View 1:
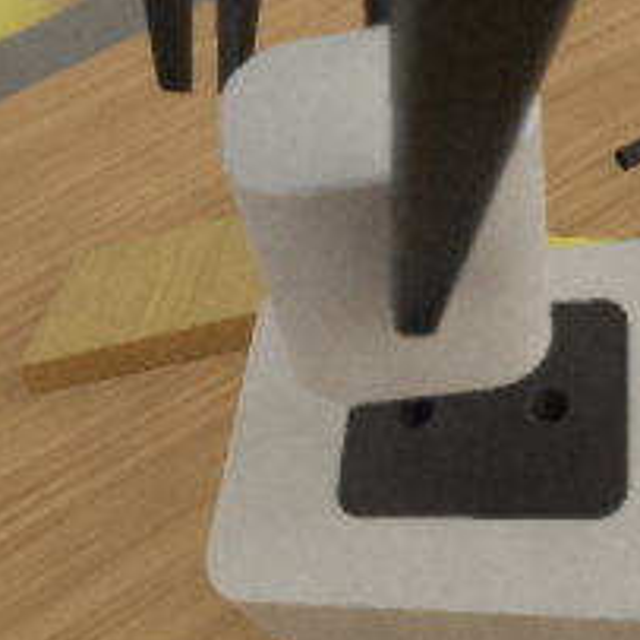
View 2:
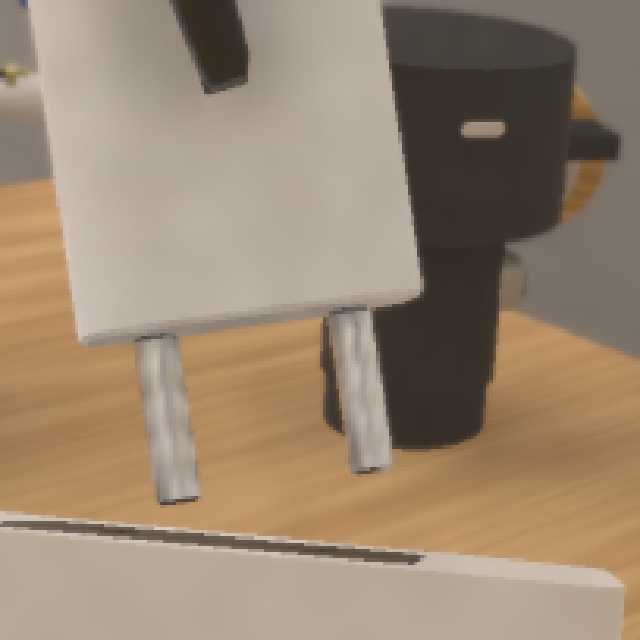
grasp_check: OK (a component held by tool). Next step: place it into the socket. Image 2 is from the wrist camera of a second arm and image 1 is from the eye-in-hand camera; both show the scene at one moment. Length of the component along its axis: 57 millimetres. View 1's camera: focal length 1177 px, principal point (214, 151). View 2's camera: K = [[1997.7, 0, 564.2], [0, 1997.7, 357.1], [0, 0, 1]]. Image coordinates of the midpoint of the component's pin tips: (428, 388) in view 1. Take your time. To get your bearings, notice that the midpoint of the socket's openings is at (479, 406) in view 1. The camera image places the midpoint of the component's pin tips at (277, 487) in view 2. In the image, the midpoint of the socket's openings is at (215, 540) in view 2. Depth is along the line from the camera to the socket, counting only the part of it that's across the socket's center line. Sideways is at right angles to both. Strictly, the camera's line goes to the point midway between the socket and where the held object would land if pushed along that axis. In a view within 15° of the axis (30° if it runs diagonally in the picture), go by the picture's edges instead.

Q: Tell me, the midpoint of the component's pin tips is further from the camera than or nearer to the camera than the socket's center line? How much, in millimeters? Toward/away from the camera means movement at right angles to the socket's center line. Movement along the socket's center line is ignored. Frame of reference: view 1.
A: 3 mm further

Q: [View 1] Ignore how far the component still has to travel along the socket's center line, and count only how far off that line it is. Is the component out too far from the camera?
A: Yes

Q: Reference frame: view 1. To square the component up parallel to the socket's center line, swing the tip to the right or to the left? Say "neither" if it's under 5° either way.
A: Right

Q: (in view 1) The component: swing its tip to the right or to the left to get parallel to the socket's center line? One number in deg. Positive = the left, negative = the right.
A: -13.3

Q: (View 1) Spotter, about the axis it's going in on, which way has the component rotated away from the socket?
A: Counterclockwise

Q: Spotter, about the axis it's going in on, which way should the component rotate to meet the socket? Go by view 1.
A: Clockwise

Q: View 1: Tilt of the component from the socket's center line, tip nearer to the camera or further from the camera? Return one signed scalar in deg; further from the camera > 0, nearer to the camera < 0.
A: +5.7

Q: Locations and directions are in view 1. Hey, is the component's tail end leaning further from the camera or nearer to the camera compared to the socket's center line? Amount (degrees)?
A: 5.7° nearer
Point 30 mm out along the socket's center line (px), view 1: (400, 290)
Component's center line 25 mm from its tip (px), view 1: (407, 280)
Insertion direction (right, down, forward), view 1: [0.47, 0.61, 0.64]
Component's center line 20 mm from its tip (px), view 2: (247, 285)
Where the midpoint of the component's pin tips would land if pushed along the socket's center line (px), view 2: (271, 545)
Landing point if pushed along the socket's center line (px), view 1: (442, 408)

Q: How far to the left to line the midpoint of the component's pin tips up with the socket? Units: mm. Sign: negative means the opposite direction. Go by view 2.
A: +5
